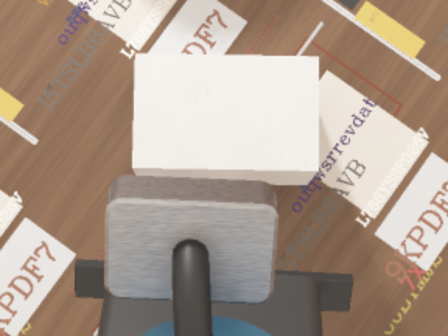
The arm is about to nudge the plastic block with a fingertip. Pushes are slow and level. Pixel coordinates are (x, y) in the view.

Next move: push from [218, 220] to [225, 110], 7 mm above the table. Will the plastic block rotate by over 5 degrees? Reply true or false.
false
